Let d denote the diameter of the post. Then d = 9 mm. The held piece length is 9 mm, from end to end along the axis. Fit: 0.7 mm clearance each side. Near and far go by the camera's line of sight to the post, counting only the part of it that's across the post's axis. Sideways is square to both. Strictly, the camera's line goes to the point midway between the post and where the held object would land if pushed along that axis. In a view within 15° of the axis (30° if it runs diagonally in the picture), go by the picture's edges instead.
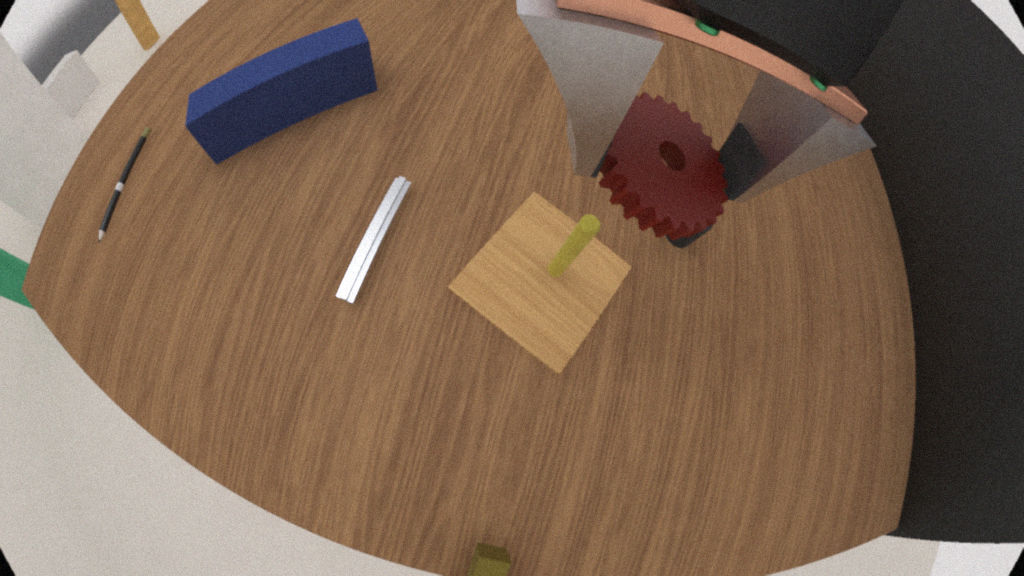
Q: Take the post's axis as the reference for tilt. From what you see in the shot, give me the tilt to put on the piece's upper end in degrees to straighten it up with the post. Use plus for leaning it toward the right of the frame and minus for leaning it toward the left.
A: -8°

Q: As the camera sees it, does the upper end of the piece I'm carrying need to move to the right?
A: No

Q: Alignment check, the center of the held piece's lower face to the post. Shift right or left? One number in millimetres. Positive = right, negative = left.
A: -6

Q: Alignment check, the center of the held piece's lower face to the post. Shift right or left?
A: Left

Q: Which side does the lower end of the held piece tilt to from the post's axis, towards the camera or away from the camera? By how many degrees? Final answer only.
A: Away, 2°

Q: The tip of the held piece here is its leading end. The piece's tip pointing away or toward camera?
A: away
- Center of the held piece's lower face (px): (656, 168)
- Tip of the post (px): (591, 222)
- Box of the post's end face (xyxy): [583, 215, 599, 230]
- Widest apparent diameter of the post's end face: 17 px
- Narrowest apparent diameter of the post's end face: 14 px
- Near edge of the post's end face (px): (587, 228)
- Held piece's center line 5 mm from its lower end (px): (665, 161)
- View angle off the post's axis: 35°
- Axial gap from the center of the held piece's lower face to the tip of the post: 42 mm
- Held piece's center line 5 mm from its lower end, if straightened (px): (664, 159)
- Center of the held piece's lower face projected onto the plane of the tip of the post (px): (607, 225)
